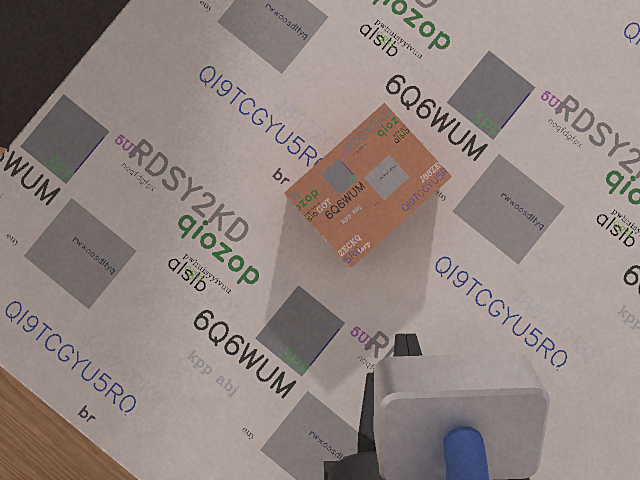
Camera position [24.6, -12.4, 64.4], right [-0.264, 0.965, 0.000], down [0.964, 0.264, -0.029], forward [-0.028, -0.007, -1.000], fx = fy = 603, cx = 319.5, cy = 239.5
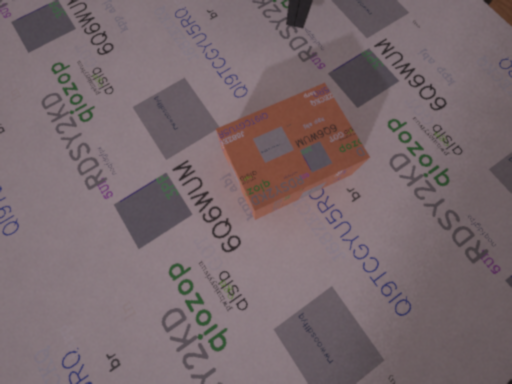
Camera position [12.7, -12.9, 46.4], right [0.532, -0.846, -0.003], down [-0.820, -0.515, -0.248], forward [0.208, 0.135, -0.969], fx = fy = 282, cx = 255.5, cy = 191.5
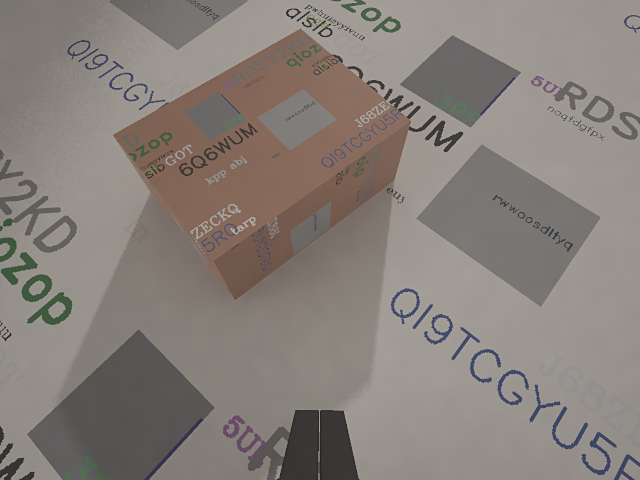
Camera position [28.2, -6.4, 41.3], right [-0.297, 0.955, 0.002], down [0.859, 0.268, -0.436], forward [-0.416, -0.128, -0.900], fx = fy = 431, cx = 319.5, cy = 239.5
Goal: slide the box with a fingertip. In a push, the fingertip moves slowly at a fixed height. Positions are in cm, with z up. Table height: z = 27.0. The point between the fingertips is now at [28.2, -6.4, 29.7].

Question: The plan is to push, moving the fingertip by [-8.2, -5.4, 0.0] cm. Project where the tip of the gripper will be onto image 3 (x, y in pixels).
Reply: [239, 137]

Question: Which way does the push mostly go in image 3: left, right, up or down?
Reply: up

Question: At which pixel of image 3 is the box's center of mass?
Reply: [268, 160]

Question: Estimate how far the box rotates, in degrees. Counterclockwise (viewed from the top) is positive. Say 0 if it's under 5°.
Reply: -34

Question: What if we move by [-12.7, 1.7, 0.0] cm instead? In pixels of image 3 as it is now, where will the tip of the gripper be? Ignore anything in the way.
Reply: [469, 88]
